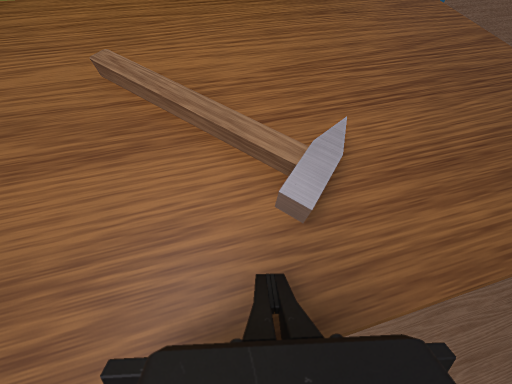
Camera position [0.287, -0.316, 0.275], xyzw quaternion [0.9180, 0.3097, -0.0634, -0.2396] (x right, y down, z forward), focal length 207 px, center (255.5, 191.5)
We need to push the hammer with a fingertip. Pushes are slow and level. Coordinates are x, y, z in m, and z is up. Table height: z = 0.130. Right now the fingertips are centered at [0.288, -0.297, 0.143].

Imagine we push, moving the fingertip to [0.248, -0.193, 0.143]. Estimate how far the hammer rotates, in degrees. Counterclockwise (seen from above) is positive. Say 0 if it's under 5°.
19
